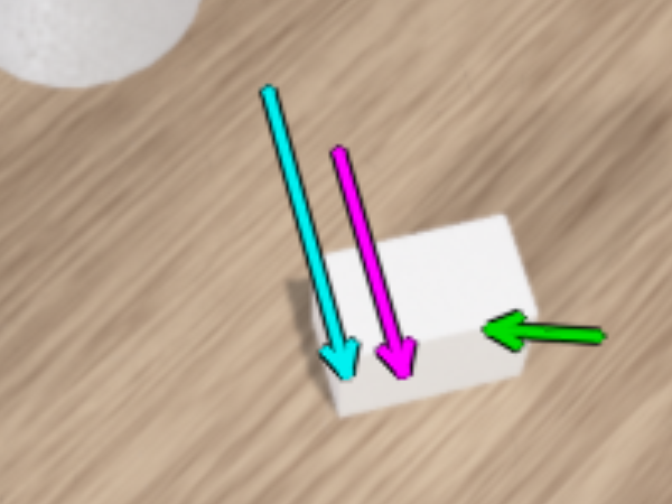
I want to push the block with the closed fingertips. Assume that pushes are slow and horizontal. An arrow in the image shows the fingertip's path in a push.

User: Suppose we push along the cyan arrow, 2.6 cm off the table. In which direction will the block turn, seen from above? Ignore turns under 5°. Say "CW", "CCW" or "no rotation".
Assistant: CCW
